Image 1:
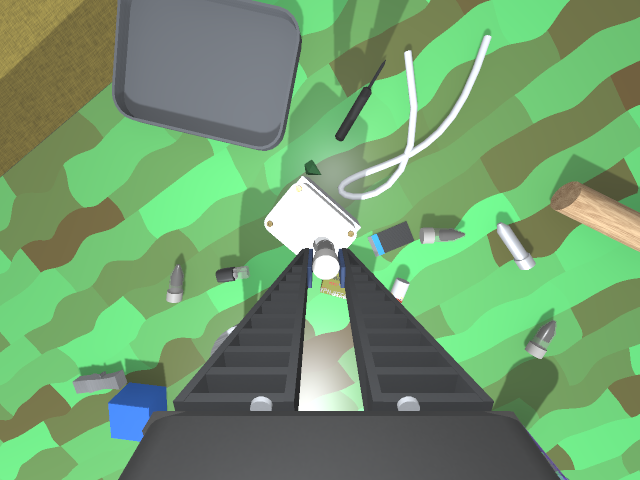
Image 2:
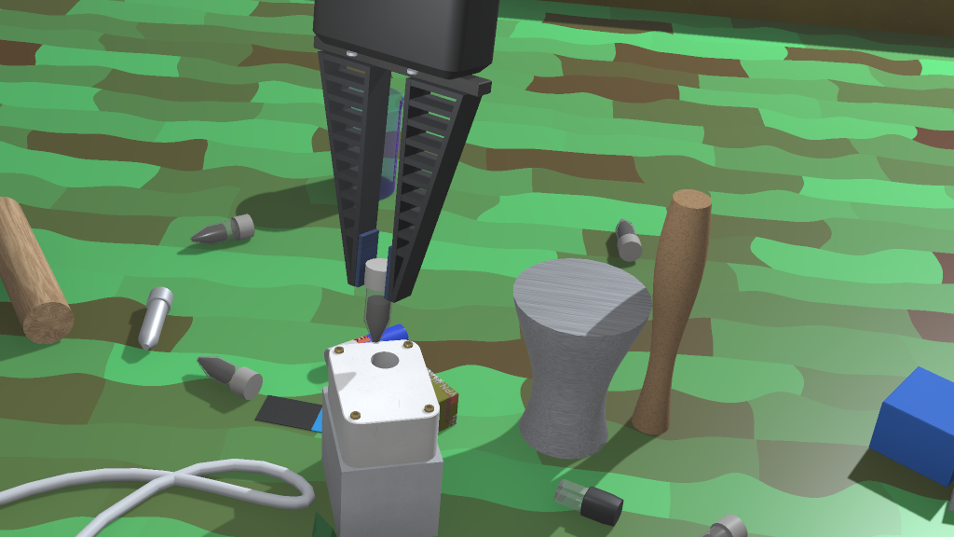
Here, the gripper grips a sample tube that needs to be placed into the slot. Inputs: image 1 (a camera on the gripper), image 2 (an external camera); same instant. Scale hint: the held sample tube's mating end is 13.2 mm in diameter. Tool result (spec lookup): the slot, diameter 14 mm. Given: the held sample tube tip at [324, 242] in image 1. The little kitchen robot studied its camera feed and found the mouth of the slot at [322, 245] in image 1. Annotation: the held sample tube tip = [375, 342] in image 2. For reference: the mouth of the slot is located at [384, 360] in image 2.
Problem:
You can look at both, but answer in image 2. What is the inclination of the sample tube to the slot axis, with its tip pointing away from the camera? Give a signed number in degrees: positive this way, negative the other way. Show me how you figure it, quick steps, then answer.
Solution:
Tip at [375, 342]
30 mm back along its center line: [380, 286]
If it were straight, that would be at [377, 291]
The difference has a component of 5.7 px further from the camera
At about 1.17 px/mm, that's 5.7 / 1.17 = 4.9 mm
Its back end leans asin(4.9 / 30) = 9° that way, so its tip points nearer to the camera
Answer: -9

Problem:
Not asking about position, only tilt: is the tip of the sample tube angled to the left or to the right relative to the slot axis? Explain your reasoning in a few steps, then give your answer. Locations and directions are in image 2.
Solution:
Tip at [375, 342]
30 mm back along its center line: [380, 286]
If it were straight, that would be at [377, 291]
The difference has a component of 2.9 px to the right
At about 2.11 px/mm, that's 2.9 / 2.11 = 1.4 mm
Its back end leans asin(1.4 / 30) = 3° that way, so its tip points to the left
Answer: left

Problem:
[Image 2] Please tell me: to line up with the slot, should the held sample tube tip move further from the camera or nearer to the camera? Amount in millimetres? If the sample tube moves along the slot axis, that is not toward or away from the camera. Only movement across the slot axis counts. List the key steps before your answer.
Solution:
Image 2: tip at [375, 342], slot at [384, 360]
Image 1: tip at [324, 242], slot at [322, 245]
Let g be the gap along the axis, d the offset away from image 2's camera, and s the offset to the right in image 2
s ≈ -5.0 mm
In image 2 it looks 8.2 mm out along the axis: 0.8 g + 0.6 d = 8.2
In image 1 it looks 1.3 mm across the axis (right is positive): 0.79 d - 0.61 s = 1.3
Solving: g = 11.9 mm, d = -2.2 mm
Answer: further, 2.2 mm
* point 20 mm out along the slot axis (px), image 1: [320, 251]
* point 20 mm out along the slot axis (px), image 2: [386, 326]
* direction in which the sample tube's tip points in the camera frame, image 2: [-0.11, 0.91, 0.39]
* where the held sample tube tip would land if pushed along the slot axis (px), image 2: [374, 362]
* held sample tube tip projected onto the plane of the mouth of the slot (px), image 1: [325, 239]

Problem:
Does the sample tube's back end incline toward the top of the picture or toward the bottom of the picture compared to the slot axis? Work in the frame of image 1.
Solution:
down

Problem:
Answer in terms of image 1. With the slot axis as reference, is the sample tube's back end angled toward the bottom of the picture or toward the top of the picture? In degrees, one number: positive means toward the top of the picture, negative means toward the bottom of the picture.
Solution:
-9
